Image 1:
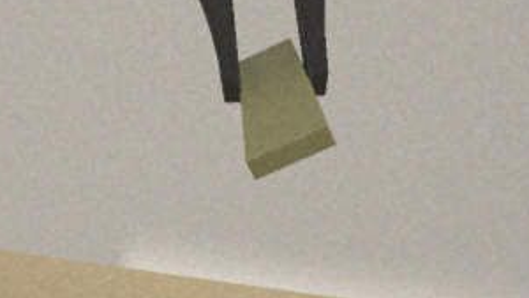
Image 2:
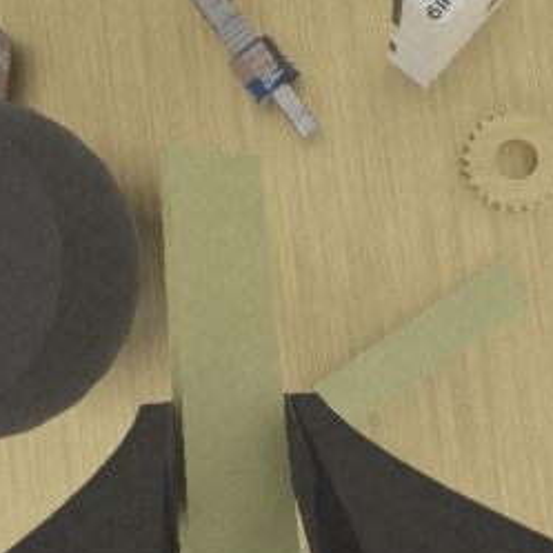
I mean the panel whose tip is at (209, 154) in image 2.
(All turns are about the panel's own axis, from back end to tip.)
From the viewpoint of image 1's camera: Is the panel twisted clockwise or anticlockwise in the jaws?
anticlockwise
